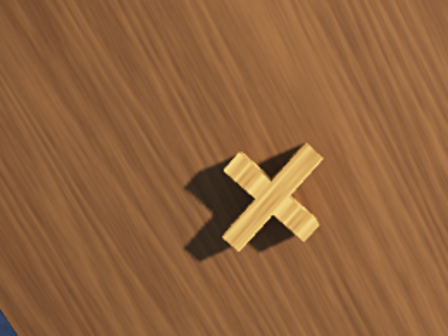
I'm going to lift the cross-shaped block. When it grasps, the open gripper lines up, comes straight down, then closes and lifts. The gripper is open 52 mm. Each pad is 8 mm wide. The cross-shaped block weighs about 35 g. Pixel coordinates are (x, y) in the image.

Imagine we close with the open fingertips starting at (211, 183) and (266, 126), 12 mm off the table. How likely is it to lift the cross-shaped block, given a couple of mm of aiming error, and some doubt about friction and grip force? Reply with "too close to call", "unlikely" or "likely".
likely
